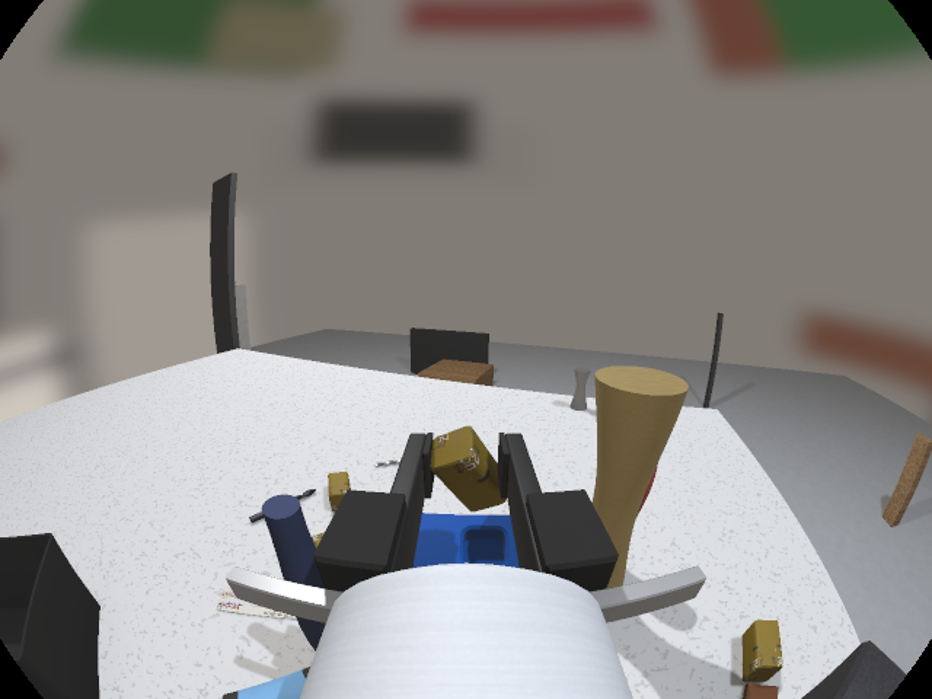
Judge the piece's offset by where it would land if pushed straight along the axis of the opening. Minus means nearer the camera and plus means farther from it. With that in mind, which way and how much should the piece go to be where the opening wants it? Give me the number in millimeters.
-8.5 mm

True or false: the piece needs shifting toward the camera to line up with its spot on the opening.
True

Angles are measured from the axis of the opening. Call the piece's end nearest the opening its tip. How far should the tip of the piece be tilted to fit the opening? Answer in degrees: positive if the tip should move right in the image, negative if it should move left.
-27°
